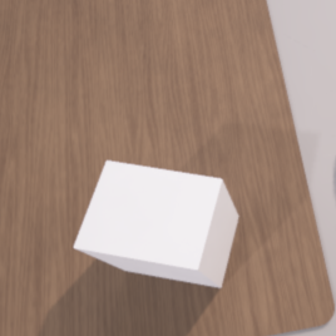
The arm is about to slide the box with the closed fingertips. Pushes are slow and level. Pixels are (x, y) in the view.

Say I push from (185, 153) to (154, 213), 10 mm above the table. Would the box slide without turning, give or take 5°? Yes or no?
No
